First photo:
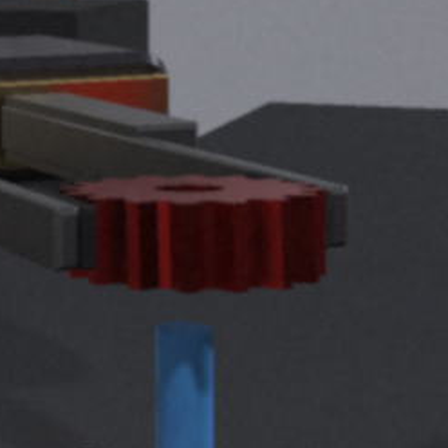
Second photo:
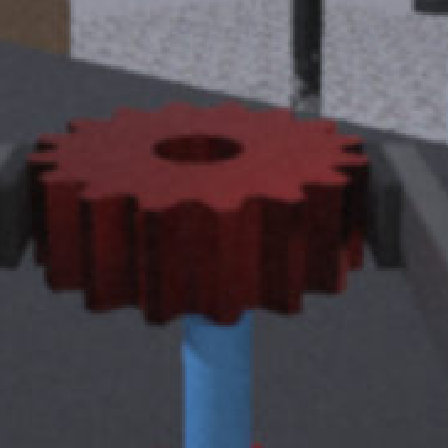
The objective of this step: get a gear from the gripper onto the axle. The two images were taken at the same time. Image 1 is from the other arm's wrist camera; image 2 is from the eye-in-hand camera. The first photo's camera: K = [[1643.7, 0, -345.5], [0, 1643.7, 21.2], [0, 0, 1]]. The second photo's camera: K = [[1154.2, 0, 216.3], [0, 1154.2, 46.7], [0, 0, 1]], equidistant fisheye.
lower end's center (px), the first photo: (191, 271)
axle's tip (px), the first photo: (184, 328)
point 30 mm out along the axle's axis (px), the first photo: (184, 134)
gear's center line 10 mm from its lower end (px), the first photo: (189, 207)
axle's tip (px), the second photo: (217, 312)
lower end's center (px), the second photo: (199, 253)
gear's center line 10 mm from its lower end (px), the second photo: (198, 173)
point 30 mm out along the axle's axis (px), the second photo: (217, 68)
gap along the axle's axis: 8.3 mm
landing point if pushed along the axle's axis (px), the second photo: (199, 317)
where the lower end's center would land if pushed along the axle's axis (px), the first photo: (191, 324)

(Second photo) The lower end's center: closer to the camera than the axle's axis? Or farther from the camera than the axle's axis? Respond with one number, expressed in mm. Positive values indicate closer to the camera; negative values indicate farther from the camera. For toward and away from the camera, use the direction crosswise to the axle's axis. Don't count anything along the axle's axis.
1.5

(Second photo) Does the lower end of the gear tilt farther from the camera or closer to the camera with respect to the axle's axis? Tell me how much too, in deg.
farther, 3°

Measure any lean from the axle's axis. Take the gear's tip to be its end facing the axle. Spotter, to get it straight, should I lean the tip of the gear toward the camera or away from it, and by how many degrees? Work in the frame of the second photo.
Toward the camera, 3°

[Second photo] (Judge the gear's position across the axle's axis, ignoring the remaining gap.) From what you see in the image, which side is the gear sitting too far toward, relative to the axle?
The left

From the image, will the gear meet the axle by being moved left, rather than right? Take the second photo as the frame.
No
